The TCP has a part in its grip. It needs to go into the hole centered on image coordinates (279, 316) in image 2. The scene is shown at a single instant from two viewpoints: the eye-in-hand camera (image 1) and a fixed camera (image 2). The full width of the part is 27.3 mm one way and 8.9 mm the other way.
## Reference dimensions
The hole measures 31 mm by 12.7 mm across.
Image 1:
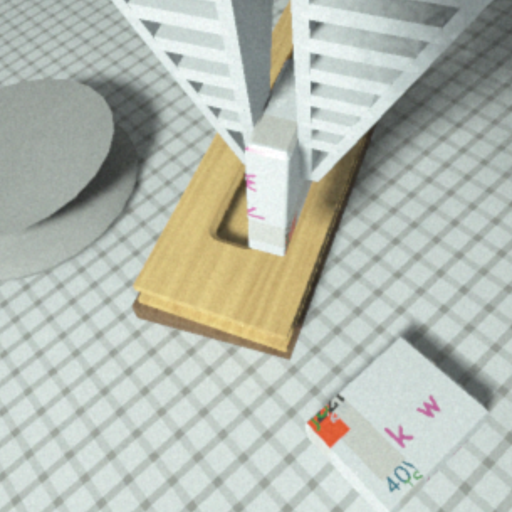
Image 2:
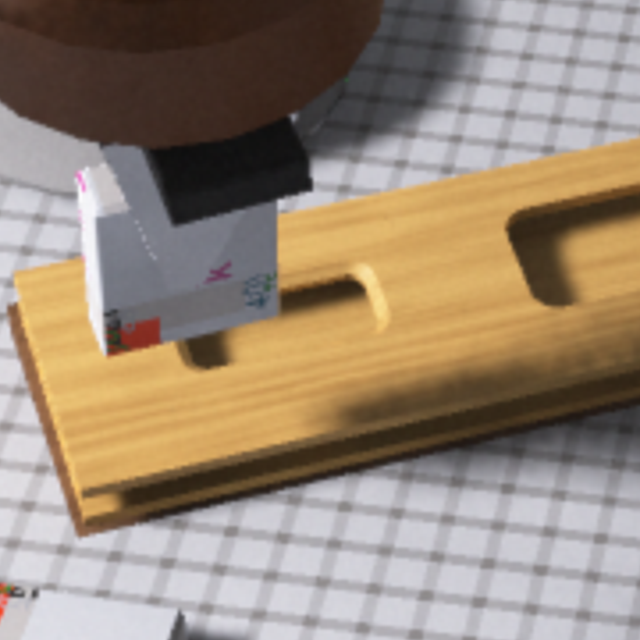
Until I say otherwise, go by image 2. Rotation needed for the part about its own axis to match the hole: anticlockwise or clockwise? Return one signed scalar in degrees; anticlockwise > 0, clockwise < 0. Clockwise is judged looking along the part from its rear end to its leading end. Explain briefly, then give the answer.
Across its leading end, its midline runs from [102, 338] to [265, 299]
Matched to the hole, that would run from [101, 335] to [266, 301]
So it's rolled about 2° anticlockwise
Answer: -2
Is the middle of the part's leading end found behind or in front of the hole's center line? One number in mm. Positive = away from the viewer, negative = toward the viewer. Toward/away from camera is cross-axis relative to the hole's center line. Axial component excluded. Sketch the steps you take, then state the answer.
Image 2: leading end at [184, 318], hole at [279, 316]
Image 1: leading end at [283, 209], hole at [252, 199]
Let g be the gap along the axis, d the offset away from image 2's camera, and s the offset to the right in image 2
s ≈ -14.6 mm
In image 2 it looks 0.2 mm out along the axis: 0.61 g + 0.79 d + 0.02 s = 0.2
In image 1 it looks 7.5 mm across the axis (right is positive): -0.81 d + 0.58 s = 7.5
Solving: g = 26.3 mm, d = -19.7 mm
Answer: -19.7
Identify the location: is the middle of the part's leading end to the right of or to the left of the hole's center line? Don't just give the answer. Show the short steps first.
Leading end at [184, 318], hole at [279, 316]
Gap along the axis ≈ 26.0 mm
Pushed straight in, it lands at [194, 419]
Its miss has a component of 92.3 px to the left
Scale that way ≈ 6.32 px/mm
Offset = 92.3 / 6.32 = 14.6 mm
Answer: Left
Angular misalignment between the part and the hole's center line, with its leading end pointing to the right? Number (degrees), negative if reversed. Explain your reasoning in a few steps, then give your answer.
Leading end at [184, 318]
10 mm back along its center line: [182, 276]
If it were straight, that would be at [180, 277]
The difference has a component of 1.8 px to the right
At about 6.8 px/mm, that's 1.8 / 6.8 = 0.3 mm
Its rear end leans asin(0.3 / 10) = 2° that way, so its leading end points to the left
Answer: -2
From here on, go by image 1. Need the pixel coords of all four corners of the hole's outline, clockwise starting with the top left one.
[250, 156], [288, 166], [253, 246], [212, 233]
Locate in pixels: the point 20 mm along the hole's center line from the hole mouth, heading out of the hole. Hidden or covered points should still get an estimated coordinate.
[249, 154]
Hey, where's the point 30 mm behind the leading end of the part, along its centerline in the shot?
[287, 119]
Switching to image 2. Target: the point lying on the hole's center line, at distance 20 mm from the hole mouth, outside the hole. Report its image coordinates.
[274, 237]
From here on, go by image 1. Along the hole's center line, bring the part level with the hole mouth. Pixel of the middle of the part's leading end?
[282, 264]
